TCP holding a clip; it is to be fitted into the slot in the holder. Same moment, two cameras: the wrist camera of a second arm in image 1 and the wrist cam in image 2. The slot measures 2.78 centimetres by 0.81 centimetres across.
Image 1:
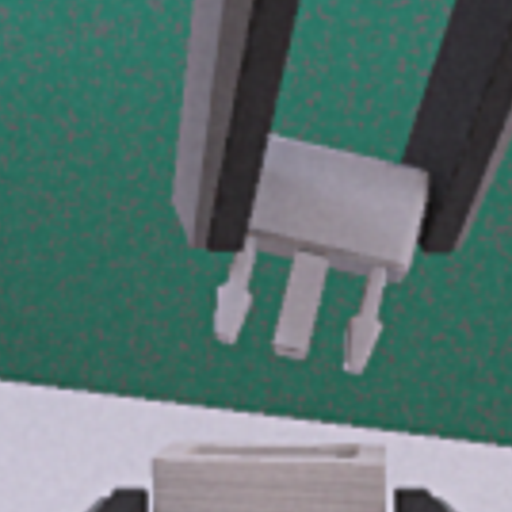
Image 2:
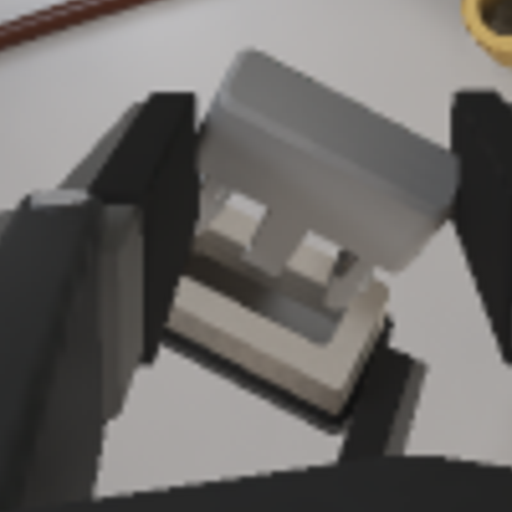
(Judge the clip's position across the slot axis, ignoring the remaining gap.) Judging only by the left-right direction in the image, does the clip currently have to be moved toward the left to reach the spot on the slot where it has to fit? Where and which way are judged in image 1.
Yes
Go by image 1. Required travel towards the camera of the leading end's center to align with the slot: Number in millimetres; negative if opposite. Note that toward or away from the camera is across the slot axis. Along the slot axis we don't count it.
0.4
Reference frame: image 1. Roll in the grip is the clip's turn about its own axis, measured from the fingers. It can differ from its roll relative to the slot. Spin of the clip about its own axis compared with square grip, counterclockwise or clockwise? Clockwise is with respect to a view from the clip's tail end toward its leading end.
clockwise
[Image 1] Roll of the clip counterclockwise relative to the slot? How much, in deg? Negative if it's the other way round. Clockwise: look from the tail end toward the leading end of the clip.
4
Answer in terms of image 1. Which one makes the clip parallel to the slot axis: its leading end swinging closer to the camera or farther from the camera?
farther
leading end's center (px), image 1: (288, 353)
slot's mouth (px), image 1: (272, 451)
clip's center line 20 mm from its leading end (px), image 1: (318, 233)
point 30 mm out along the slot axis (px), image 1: (272, 262)
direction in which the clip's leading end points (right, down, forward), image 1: [-0.24, 0.97, -0.06]
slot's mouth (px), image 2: (253, 280)
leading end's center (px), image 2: (268, 250)
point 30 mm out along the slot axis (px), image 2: (243, 208)
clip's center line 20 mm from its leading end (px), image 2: (313, 179)
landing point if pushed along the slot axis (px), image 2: (271, 284)
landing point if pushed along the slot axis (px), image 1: (288, 451)
